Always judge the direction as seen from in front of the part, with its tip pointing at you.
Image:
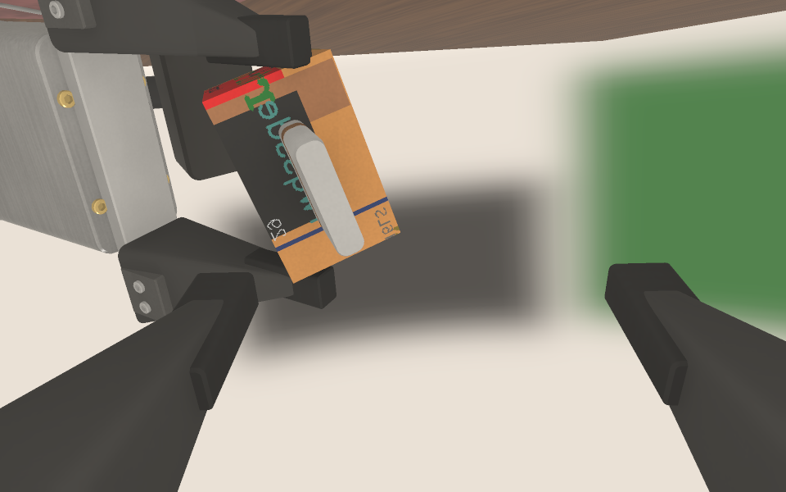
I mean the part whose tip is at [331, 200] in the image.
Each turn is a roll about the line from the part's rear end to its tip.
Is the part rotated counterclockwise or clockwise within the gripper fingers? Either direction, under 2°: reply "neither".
counterclockwise
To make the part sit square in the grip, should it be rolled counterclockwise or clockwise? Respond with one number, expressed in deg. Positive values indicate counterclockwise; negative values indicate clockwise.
-16
